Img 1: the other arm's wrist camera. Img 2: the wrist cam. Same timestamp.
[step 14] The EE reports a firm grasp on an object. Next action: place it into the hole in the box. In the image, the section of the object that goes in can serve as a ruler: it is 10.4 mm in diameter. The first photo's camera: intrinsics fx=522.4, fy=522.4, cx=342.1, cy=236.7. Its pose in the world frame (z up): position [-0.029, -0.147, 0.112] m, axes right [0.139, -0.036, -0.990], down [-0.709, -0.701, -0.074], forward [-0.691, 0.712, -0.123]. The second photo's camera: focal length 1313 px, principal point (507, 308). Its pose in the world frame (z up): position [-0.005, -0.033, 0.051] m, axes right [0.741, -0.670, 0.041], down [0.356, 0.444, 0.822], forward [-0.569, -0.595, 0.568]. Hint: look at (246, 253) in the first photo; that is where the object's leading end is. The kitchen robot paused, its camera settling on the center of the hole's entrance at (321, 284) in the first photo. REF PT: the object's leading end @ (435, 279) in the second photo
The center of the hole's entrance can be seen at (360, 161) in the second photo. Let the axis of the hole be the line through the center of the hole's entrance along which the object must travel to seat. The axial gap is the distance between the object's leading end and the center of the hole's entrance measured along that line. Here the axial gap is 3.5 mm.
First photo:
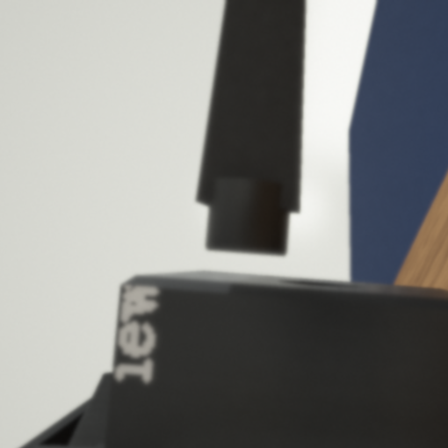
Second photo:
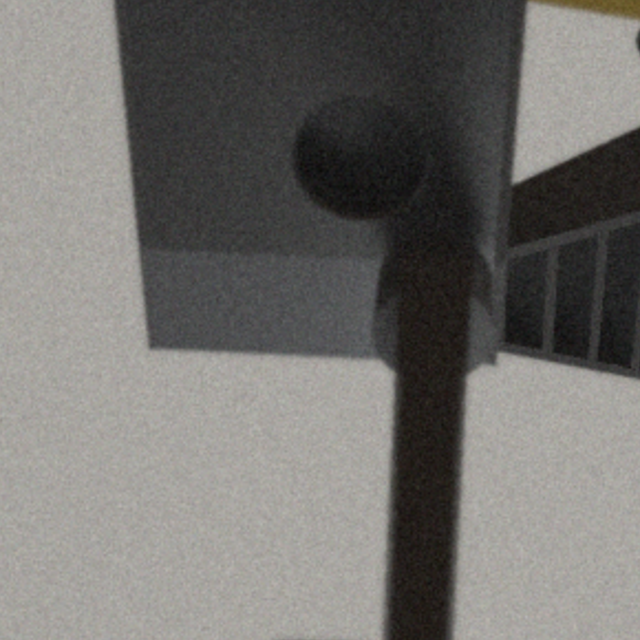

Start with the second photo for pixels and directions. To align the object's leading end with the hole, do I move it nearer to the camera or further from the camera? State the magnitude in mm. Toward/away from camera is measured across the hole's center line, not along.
9.3 mm nearer
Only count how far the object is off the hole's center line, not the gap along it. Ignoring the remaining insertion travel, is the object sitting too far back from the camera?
Yes.
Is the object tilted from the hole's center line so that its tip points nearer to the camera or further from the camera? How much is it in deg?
0.0°
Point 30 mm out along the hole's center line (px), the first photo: (337, 76)
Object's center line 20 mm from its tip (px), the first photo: (259, 99)
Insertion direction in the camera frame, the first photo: [-0.08, 1.00, -0.05]
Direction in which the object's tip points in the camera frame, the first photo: [-0.08, 1.00, -0.05]
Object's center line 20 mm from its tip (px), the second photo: (428, 418)
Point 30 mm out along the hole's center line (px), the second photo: (329, 362)
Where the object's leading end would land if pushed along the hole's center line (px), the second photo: (436, 258)
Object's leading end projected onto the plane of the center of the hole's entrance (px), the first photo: (244, 280)
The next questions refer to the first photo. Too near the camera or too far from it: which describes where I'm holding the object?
Too near the camera.
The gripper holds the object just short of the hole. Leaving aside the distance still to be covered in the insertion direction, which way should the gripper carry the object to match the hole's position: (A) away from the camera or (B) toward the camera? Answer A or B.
A
